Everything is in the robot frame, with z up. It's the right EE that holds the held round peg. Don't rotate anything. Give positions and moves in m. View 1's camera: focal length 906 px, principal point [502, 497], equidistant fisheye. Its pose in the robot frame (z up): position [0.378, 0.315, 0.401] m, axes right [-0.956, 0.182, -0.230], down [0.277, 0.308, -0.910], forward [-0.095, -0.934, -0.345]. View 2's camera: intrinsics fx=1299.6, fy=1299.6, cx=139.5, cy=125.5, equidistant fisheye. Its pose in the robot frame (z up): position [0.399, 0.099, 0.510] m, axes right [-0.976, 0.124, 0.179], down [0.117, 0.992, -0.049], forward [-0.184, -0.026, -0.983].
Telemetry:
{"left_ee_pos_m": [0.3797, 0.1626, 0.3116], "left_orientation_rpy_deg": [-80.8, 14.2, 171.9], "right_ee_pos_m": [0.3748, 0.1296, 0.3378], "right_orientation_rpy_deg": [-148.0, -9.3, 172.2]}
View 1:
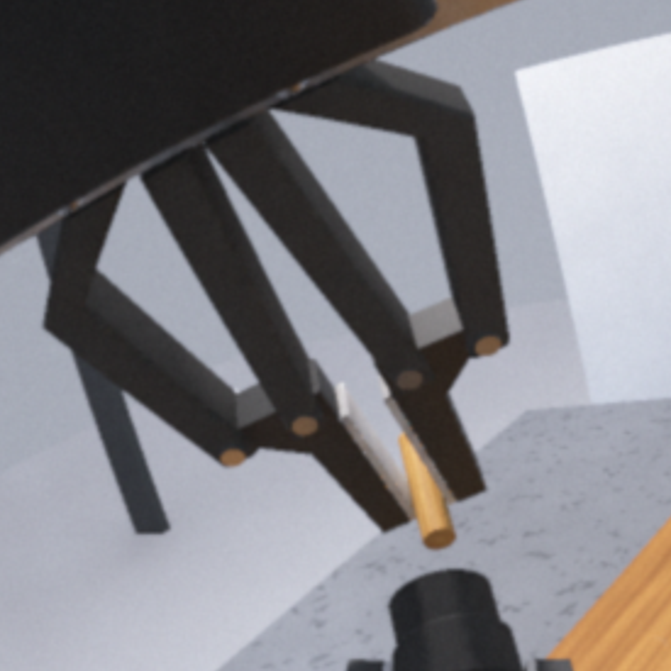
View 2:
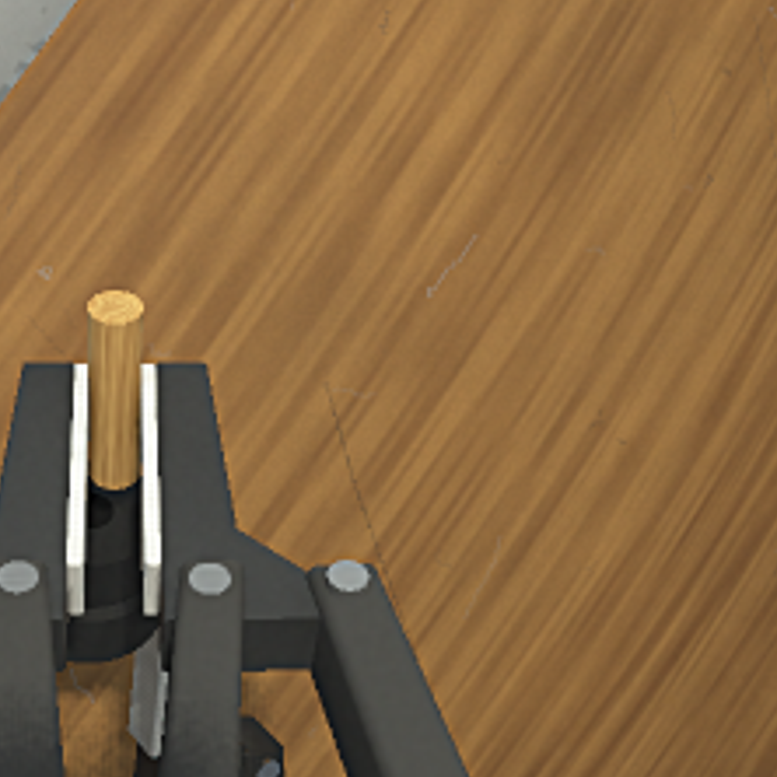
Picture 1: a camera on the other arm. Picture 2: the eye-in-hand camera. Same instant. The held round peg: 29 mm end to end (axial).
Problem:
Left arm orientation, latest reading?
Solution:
[-80.8, 14.2, 171.9]
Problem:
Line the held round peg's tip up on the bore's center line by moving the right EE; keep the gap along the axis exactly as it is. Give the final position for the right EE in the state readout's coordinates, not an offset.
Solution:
[0.3776, 0.1276, 0.3350]
